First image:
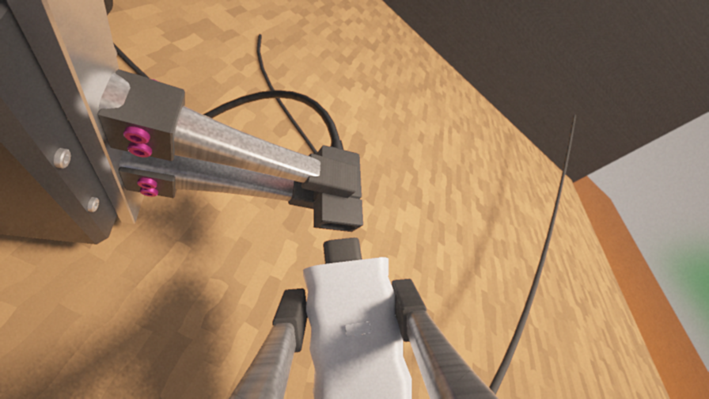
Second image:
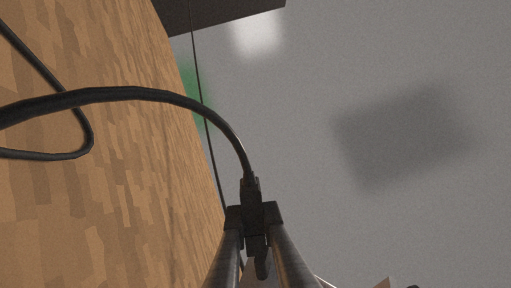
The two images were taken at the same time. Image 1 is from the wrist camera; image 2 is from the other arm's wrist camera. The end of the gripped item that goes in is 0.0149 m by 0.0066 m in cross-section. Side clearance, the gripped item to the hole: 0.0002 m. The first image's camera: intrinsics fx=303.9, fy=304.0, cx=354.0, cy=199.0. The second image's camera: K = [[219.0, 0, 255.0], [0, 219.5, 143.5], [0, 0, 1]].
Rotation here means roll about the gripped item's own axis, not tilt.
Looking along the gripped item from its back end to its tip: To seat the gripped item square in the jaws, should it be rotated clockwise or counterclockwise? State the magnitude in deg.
Counterclockwise, 9 degrees

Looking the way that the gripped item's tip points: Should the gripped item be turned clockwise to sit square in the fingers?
No
